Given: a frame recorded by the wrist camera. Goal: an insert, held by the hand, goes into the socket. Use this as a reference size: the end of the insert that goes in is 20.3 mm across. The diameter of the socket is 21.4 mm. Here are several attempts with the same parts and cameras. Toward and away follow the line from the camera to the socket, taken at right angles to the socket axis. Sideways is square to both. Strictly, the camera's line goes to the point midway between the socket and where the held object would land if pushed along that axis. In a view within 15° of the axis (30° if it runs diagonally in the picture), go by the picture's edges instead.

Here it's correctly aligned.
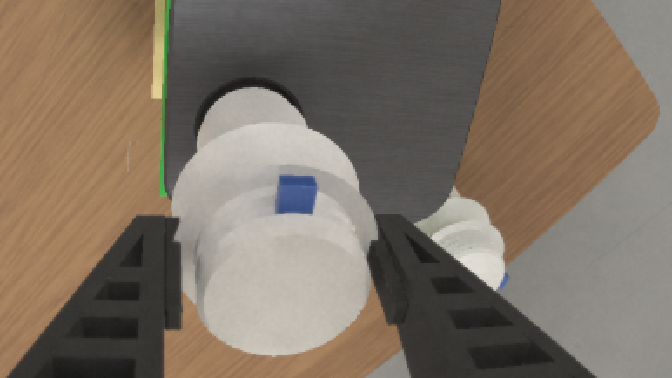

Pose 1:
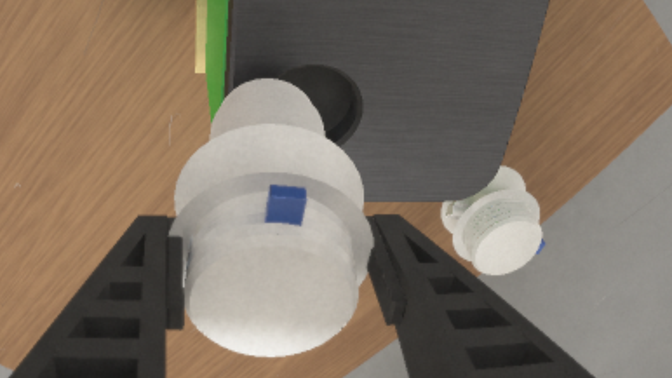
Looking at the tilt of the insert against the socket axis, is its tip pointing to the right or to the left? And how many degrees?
5.7 deg right
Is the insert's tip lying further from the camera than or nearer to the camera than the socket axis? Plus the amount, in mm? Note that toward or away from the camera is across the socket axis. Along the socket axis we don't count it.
3.4 mm nearer
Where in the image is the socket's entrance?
[310, 112]
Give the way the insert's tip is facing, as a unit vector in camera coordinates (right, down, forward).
[0.10, -0.61, 0.78]
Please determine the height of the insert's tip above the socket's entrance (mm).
3.1

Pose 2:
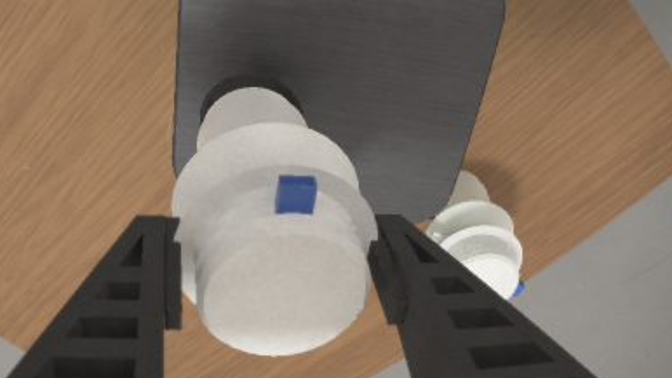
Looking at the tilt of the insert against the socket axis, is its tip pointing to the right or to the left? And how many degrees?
9.0 deg left
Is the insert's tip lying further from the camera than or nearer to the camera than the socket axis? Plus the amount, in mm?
3.2 mm nearer
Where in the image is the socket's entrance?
[251, 120]
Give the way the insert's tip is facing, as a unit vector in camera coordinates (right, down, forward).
[0.00, -0.56, 0.83]
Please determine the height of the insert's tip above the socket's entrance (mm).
9.1

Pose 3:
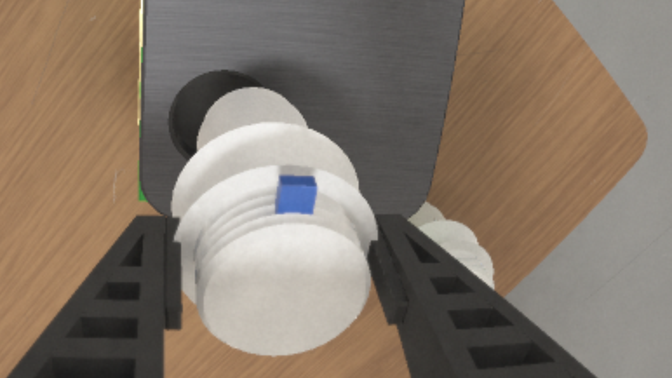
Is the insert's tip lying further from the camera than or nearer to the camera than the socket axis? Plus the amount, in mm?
1.4 mm further
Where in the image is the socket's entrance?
[223, 122]
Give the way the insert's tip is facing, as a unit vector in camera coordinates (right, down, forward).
[0.00, -0.56, 0.83]
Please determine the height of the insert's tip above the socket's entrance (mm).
3.7

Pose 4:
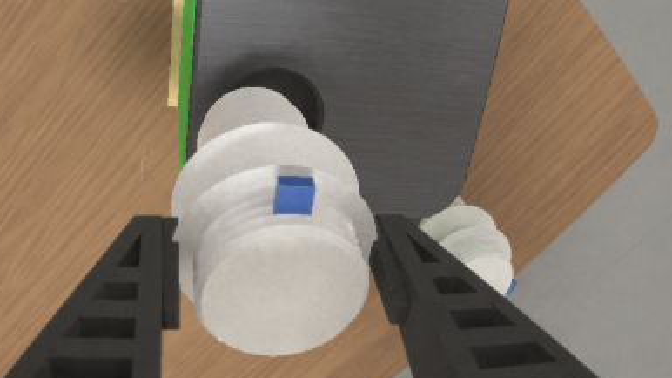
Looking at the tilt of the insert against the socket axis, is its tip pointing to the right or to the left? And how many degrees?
1.8 deg right
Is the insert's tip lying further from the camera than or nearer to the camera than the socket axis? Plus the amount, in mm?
1.7 mm nearer
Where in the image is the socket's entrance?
[272, 117]
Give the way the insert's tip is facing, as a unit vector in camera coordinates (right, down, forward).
[0.01, -0.56, 0.83]
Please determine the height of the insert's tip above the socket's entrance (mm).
5.9

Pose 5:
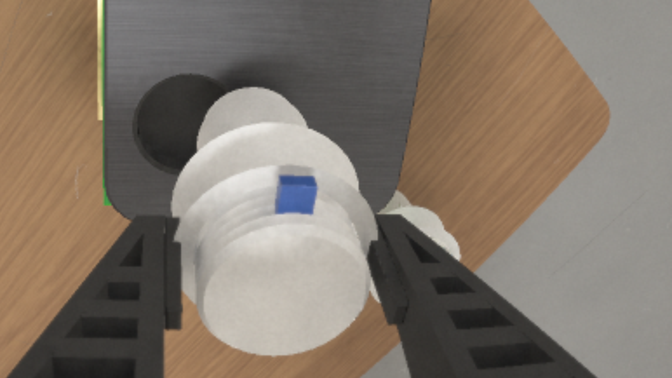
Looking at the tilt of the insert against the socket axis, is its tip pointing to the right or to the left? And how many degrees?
5.2 deg right
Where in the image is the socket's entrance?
[188, 126]
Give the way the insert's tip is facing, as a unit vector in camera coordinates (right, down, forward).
[0.00, -0.56, 0.83]
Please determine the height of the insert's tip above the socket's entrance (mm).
2.3

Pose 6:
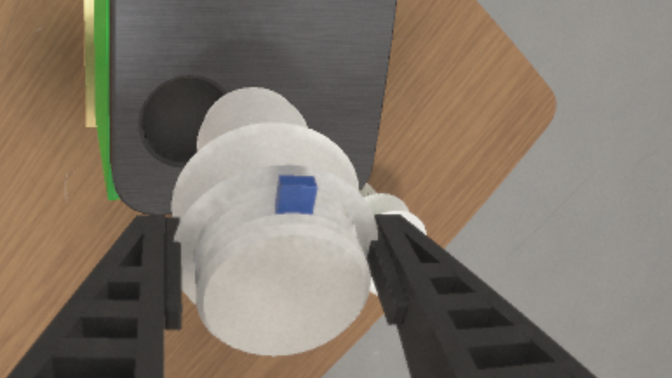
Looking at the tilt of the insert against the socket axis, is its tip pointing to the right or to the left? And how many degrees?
10.9 deg right
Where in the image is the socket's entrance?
[187, 122]
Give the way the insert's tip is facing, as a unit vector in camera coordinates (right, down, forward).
[0.00, -0.56, 0.83]
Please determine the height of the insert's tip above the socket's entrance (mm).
19.1
